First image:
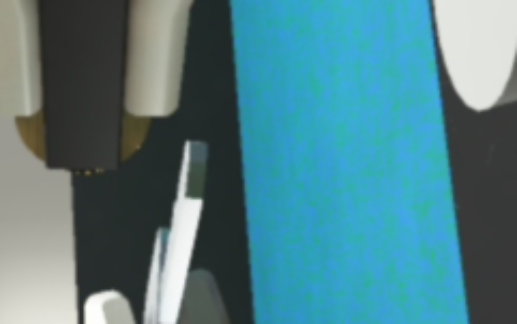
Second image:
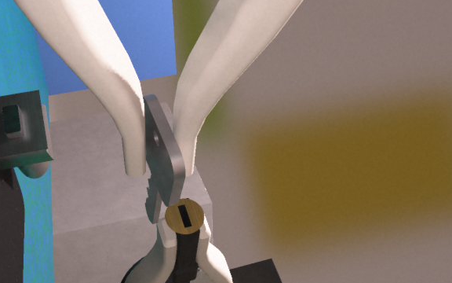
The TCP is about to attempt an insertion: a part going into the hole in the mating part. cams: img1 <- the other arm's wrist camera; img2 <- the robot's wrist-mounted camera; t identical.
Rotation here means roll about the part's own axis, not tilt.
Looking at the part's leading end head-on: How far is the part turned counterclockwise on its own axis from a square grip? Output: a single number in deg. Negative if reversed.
-20

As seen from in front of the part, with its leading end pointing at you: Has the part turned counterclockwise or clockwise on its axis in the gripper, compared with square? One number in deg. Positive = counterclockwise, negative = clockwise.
-20

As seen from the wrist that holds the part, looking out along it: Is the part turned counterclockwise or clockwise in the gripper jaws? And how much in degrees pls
Counterclockwise, 20 degrees

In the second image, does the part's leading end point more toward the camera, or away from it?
Away
